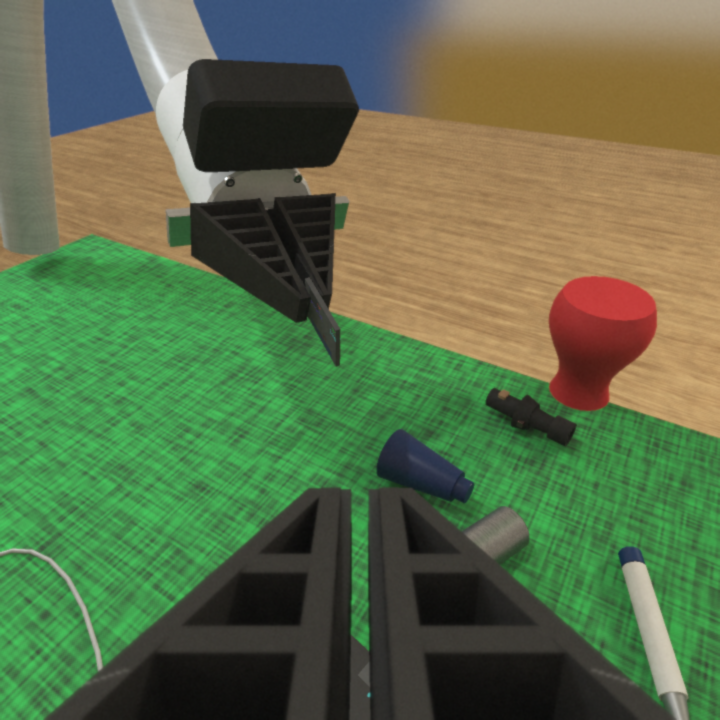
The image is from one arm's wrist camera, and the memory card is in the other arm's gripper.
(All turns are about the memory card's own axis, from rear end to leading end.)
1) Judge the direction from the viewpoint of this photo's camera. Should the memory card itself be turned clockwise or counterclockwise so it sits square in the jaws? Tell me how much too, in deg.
Clockwise, 12 degrees
